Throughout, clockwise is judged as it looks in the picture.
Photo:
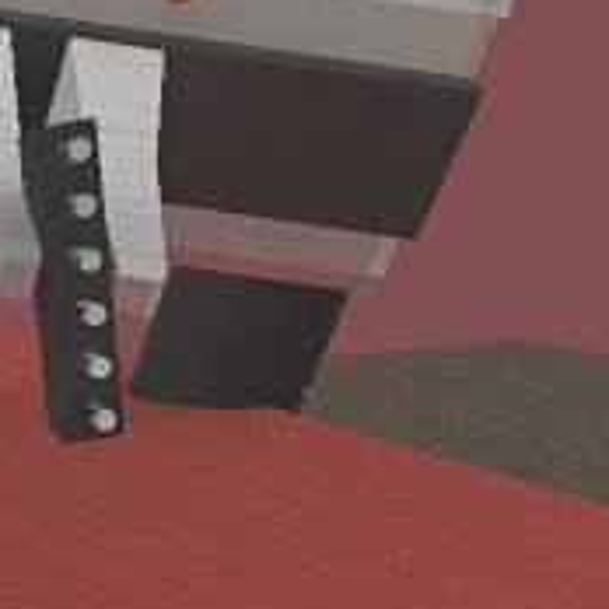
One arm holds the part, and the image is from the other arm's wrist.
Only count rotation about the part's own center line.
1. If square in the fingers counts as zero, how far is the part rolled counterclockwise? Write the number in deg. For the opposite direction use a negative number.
19
